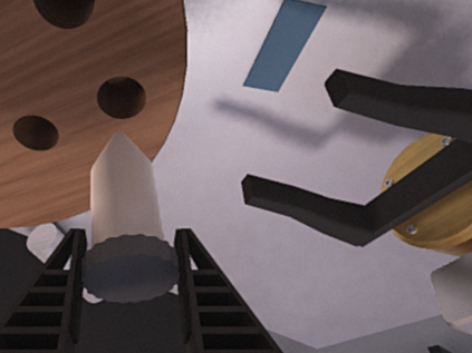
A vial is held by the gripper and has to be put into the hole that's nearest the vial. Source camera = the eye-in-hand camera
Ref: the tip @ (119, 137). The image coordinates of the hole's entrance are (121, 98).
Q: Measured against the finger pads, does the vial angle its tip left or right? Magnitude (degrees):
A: left, 4 degrees
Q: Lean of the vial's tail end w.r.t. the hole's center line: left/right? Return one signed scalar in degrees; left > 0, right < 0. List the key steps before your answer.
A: Tip at (119, 137)
50 mm back along its center line: (128, 243)
If it were straight, that would be at (116, 244)
The difference has a component of 12.1 px right
At about 3.29 px/mm, that's 12.1 / 3.29 = 3.7 mm
Its tail end leans asin(3.7 / 50) = 4° that way, so its tip points left
=> -4
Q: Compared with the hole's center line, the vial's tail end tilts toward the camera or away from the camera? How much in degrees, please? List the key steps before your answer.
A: Tip at (119, 137)
50 mm back along its center line: (128, 243)
If it were straight, that would be at (116, 244)
The difference has a component of 1.1 px toward the camera
At about 1.82 px/mm, that's 1.1 / 1.82 = 0.6 mm
Its tail end leans asin(0.6 / 50) = 1° that way, so its tip points away from the camera
=> toward, 1 degree
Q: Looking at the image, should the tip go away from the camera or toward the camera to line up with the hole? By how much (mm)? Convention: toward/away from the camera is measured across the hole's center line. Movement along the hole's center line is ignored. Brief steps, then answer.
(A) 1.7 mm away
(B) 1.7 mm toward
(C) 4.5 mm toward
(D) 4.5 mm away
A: Tip at (119, 137), hole at (121, 98)
Gap along the axis ≈ 32.6 mm
Pushed straight in, it lands at (120, 90)
Its miss has a component of 8.6 px toward the camera
Scale that way ≈ 1.9 px/mm
Offset = 8.6 / 1.9 = 4.5 mm
=> D
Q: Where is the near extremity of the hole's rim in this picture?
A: (122, 76)
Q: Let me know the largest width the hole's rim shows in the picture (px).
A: 50 px
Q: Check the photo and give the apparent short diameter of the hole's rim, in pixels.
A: 42 px
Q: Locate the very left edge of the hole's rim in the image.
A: (96, 97)
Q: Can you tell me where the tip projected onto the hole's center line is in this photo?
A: (120, 146)
